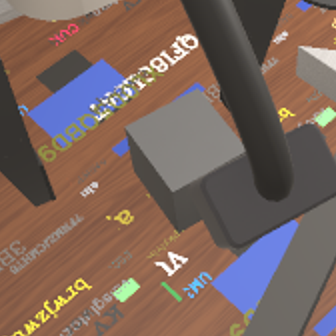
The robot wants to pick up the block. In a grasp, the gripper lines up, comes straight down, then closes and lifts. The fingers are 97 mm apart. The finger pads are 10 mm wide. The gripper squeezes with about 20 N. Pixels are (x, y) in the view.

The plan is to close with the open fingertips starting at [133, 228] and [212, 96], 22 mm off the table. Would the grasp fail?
No.
